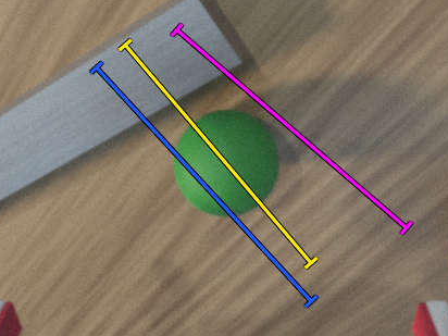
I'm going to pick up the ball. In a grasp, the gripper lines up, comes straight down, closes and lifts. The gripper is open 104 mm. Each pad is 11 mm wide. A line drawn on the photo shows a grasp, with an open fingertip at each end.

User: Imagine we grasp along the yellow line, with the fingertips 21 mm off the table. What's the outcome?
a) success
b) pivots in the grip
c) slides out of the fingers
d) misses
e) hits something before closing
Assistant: a
